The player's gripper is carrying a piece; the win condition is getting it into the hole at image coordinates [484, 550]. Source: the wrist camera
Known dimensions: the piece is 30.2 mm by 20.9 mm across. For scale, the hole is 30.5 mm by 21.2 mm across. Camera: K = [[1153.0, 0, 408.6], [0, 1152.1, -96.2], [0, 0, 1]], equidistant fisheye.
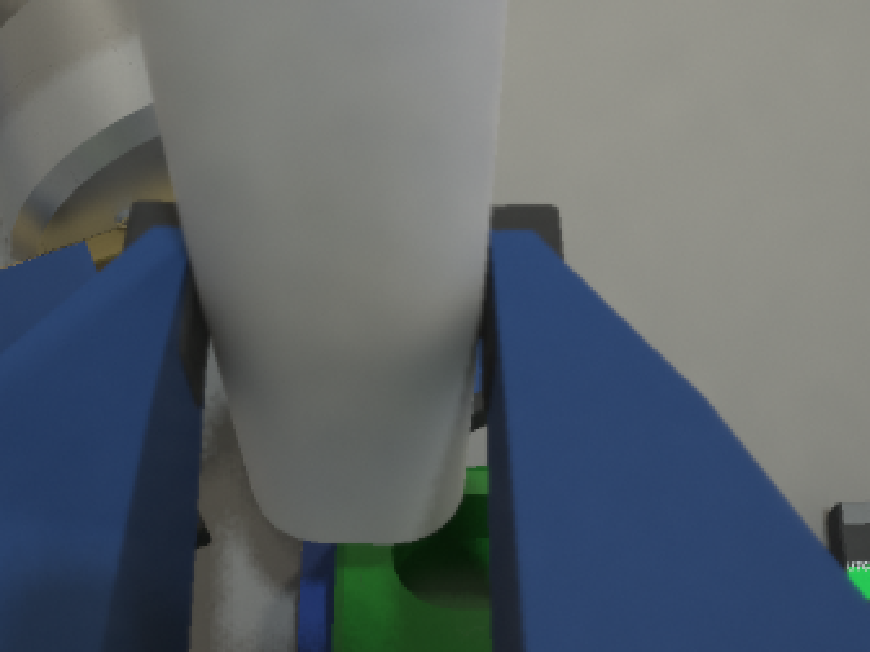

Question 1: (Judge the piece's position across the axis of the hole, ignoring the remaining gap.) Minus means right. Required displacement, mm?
-19.5 mm
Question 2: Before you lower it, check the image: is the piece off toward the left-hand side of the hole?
Yes
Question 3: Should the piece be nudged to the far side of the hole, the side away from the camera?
Yes
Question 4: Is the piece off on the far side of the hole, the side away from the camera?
No
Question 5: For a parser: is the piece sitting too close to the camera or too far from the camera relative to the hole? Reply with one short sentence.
It is too close to the camera.
